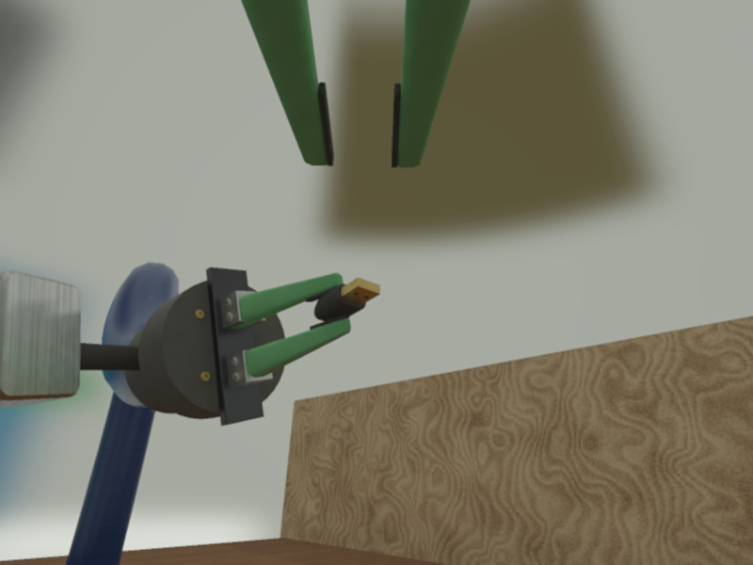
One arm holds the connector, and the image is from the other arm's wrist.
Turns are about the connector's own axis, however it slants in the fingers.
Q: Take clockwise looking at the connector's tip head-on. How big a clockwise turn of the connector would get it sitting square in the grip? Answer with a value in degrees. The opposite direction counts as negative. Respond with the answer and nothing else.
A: -17.1
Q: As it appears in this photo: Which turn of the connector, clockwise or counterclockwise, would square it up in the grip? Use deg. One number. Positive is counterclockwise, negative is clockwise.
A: 17.1
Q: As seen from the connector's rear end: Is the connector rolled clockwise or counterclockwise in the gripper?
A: Counterclockwise
